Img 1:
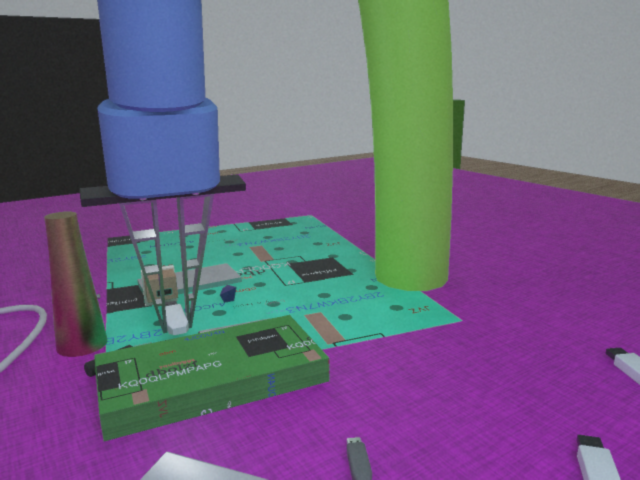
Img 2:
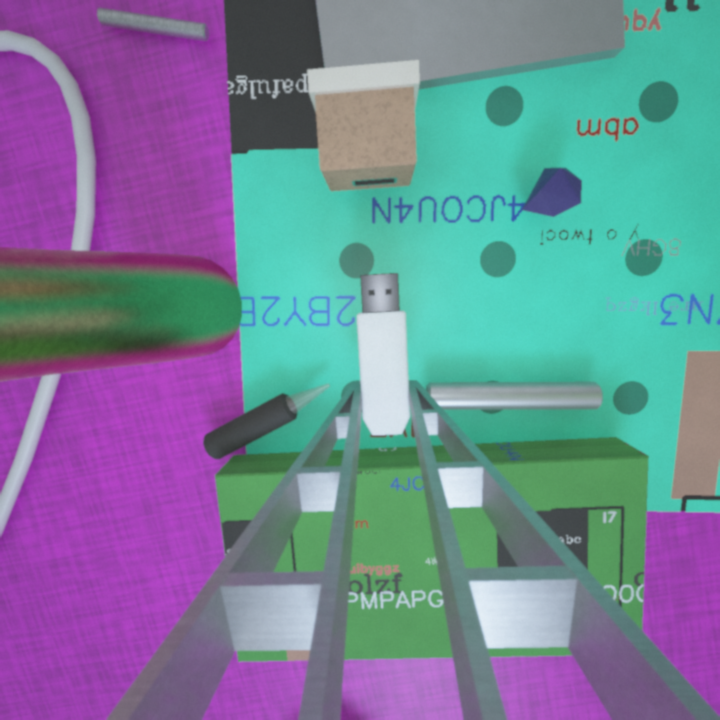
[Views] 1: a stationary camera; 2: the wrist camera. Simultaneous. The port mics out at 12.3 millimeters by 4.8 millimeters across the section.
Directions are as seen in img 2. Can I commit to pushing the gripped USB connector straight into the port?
Yes. It's lined up and straight, so slide it straight in.
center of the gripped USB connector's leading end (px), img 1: (169, 304)
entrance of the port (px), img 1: (164, 292)
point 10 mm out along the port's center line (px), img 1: (166, 296)
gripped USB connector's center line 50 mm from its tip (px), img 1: (179, 329)
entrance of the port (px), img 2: (374, 181)
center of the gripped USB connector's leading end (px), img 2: (379, 274)
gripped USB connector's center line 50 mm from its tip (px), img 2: (386, 425)
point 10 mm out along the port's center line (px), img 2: (376, 215)
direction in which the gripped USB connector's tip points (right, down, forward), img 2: [-0.06, -0.99, -0.15]
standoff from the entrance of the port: 28.0 mm
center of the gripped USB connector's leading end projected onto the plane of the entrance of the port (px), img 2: (374, 181)
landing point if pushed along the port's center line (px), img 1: (164, 292)
